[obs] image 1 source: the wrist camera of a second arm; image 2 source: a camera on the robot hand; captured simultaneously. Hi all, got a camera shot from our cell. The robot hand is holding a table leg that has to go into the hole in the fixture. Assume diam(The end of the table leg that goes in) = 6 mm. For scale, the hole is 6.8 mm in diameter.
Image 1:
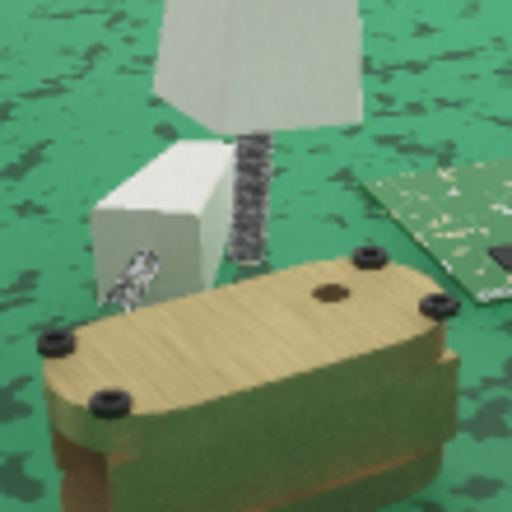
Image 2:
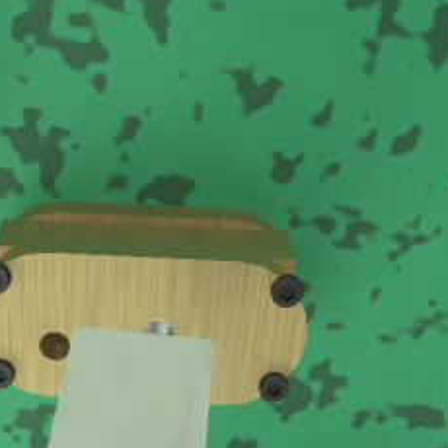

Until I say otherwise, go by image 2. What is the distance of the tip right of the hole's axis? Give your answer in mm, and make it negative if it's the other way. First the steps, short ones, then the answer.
Tip at (159, 333), hole at (54, 346)
Gap along the axis ≈ 17.7 mm
Pushed straight in, it lands at (161, 295)
Its miss has a component of 98.0 px right
Scale that way ≈ 4.76 px/mm
Offset = 98.0 / 4.76 = 20.6 mm
Answer: 20.6

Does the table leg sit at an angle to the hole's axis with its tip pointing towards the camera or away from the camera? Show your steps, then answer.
Tip at (159, 333)
30 mm back along its center line: (135, 413)
If it were straight, that would be at (156, 413)
The difference has a component of 4.2 px away from the camera
At about 5.21 px/mm, that's 4.2 / 5.21 = 0.8 mm
Its rear end leans asin(0.8 / 30) = 2° that way, so its tip points towards the camera
Answer: towards

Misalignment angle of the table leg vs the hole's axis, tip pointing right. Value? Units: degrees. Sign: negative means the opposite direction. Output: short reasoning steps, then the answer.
Tip at (159, 333)
30 mm back along its center line: (135, 413)
If it were straight, that would be at (156, 413)
The difference has a component of 20.5 px left
At about 6.0 px/mm, that's 20.5 / 6.0 = 3.4 mm
Its rear end leans asin(3.4 / 30) = 7° that way, so its tip points right
Answer: 7

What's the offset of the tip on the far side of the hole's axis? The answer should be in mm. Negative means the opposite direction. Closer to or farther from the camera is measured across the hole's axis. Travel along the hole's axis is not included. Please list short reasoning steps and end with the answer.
Image 2: tip at (159, 333), hole at (54, 346)
Image 1: tip at (247, 257), hole at (331, 293)
Let g be the gap along the axis, d the offset away from image 2's camera, and s the offset to the right in image 2
s ≈ 20.6 mm
In image 2 it looks -7.3 mm out along the axis: 0.46 g + 0.88 d - 0.09 s = -7.3
In image 1 it looks 5.7 mm out along the axis: 0.89 g + 0.42 d - 0.18 s = 5.7
Solving: g = 17.9 mm, d = -15.6 mm
Answer: -15.6
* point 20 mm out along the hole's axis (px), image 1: (329, 184)
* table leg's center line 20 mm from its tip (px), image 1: (254, 131)
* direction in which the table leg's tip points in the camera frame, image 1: [-0.06, 0.88, 0.47]
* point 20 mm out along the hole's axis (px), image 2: (44, 392)
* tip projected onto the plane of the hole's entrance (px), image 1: (251, 358)

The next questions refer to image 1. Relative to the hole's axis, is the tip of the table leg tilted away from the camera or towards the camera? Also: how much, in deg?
4° towards

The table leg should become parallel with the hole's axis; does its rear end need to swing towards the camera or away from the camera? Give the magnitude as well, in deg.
4° towards
